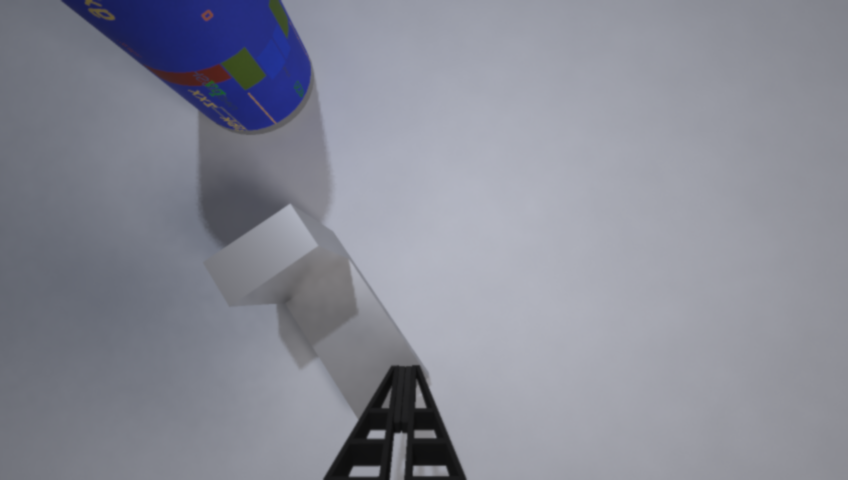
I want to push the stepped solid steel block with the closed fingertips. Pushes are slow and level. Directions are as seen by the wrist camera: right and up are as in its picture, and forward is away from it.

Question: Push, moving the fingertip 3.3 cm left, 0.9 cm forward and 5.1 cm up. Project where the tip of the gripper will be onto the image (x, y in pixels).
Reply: (327, 241)

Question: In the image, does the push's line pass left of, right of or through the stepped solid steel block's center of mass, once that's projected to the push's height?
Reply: Right of it

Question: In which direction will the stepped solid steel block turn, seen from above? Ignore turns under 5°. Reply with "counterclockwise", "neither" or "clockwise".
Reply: counterclockwise
